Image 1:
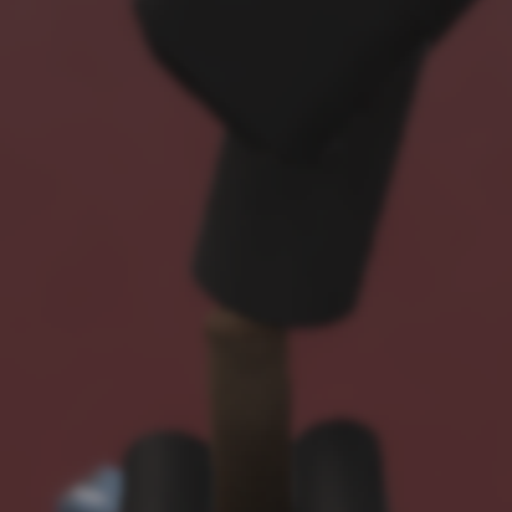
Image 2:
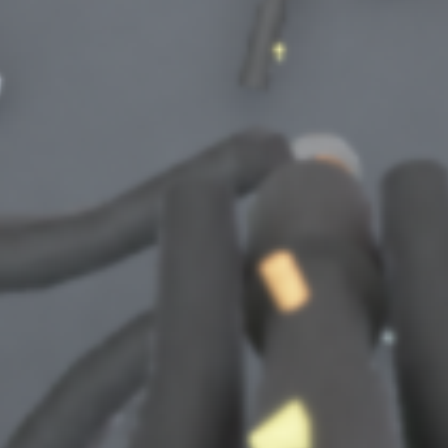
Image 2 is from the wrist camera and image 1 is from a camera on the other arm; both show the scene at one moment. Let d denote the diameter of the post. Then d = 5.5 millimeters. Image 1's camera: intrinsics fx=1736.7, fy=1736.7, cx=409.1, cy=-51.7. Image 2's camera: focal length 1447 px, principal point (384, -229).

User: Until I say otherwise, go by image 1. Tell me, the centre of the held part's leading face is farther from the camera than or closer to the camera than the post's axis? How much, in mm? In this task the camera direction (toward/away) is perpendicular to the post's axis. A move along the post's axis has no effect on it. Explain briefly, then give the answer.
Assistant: Leading end at (273, 285), post at (246, 319)
Gap along the axis ≈ 3.3 mm
Pushed straight on, it lands at (275, 333)
Its miss has a component of 15.5 px closer to the camera
Scale that way ≈ 6.32 px/mm
Offset = 15.5 / 6.32 = 2.5 mm
Answer: Closer, 2.5 mm

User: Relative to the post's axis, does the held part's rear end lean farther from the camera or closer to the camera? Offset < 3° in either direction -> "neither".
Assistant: Closer
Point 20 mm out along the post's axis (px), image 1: (235, 26)
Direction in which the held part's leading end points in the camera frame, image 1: [-0.25, 0.93, 0.28]
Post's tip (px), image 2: (325, 186)
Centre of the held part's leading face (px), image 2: (310, 219)
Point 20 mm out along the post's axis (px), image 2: (328, 192)
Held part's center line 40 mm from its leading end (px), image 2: (322, 437)
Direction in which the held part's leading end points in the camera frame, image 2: [-0.07, -0.03, 1.00]
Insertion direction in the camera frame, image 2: [-0.05, 0.25, 0.97]
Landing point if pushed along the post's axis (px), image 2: (310, 218)

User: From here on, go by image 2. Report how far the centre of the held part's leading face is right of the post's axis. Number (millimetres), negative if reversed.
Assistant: -1.4

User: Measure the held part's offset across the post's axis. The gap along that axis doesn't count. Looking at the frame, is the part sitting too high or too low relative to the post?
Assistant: Too low

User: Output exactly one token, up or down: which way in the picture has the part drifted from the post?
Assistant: down
